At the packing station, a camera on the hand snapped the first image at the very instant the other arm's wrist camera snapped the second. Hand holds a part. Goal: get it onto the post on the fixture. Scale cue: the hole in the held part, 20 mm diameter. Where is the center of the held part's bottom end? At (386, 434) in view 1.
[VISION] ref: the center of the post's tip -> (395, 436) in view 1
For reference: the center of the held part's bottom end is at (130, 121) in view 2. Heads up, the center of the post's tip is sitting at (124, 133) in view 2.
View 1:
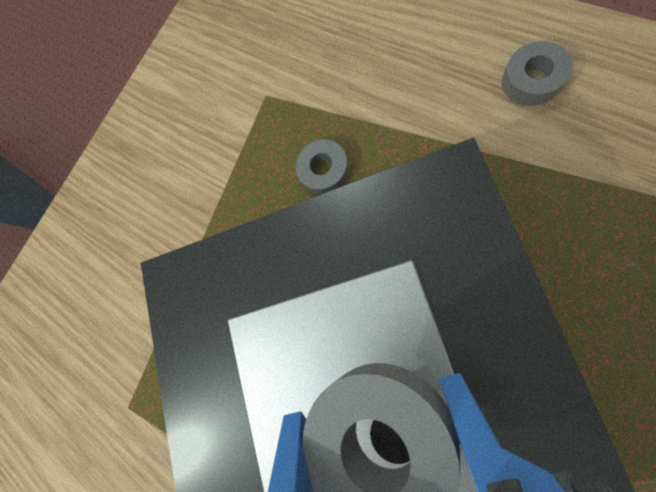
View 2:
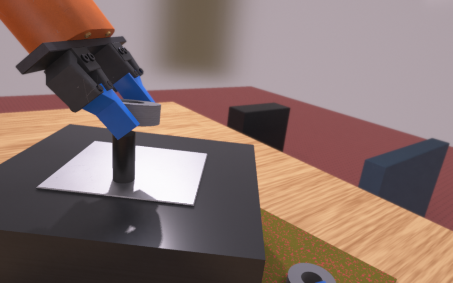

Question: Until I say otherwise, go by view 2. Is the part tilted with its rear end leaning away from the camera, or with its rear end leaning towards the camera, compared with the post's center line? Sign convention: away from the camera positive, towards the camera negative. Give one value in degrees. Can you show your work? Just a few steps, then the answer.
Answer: If it were straight, the part would be seen about 73° from end-on
It's seen about 82° from end-on
Its rear end leans 82 - 73 = 9° away from the camera, so its leading end points towards the camera
Final answer: 9
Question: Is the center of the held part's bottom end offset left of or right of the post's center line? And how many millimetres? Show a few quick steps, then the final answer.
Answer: Leading end at (130, 121), post at (124, 133)
Gap along the axis ≈ 9.2 mm
Pushed straight on, it lands at (130, 133)
Its miss has a component of 5.9 px right
Scale that way ≈ 1.35 px/mm
Offset = 5.9 / 1.35 = 4.4 mm
Final answer: right, 4.4 mm
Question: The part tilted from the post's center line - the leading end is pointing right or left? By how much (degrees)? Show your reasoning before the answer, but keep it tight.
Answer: Leading end at (130, 121)
10 mm back along its center line: (131, 108)
If it were straight, that would be at (130, 109)
The difference has a component of 0.7 px right
At about 1.37 px/mm, that's 0.7 / 1.37 = 0.5 mm
Its rear end leans asin(0.5 / 10) = 3° that way, so its leading end points left
Final answer: left, 3°
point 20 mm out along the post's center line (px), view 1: (392, 463)
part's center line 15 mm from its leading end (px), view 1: (374, 456)
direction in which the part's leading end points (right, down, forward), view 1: [0.38, 0.11, 0.92]
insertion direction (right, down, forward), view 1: [0.23, 0.17, 0.96]
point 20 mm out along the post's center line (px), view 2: (124, 107)
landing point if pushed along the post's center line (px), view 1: (387, 424)
